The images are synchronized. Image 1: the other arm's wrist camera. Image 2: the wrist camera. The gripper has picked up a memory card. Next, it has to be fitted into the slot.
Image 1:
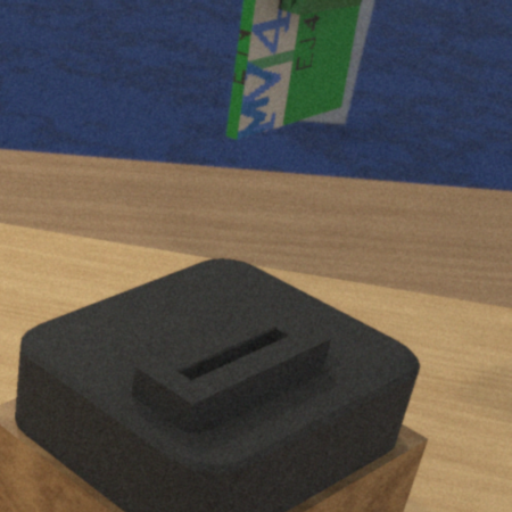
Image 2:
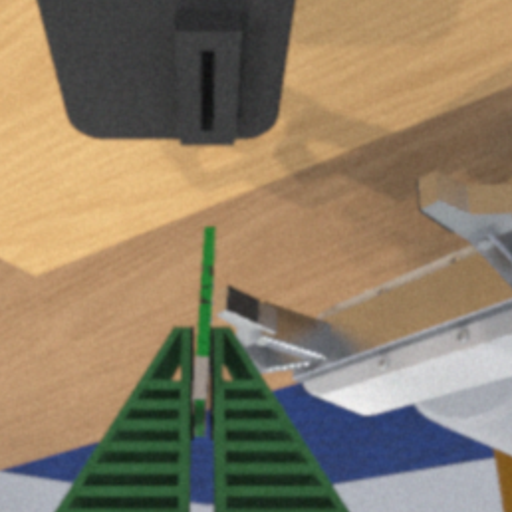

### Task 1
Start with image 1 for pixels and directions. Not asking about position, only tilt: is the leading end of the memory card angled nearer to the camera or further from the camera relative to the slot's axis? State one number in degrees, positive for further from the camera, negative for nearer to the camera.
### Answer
-2
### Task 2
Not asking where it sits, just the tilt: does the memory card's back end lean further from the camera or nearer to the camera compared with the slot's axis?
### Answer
further
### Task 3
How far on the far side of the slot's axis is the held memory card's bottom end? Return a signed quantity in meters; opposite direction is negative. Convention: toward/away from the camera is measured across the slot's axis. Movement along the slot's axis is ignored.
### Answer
0.000
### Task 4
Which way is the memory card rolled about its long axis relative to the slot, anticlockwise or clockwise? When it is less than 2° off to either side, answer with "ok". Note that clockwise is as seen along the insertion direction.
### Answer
ok
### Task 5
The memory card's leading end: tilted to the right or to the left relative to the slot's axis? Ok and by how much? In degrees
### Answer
3° right
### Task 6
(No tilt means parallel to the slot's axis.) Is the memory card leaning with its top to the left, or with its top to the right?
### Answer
Top to the left
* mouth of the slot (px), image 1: (235, 352)
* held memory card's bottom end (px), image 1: (285, 121)
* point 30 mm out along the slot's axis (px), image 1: (269, 190)
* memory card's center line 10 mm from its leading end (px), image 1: (296, 54)
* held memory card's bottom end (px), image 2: (209, 258)
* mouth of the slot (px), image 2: (207, 94)
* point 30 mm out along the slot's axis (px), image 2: (208, 211)
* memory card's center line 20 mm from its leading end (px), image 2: (203, 355)
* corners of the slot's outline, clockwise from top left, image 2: (201, 51), (215, 51), (213, 131), (201, 131)
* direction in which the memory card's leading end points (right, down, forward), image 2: [0.06, -0.91, 0.41]
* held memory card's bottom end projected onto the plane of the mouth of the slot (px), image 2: (208, 93)
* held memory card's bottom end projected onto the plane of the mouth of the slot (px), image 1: (237, 352)
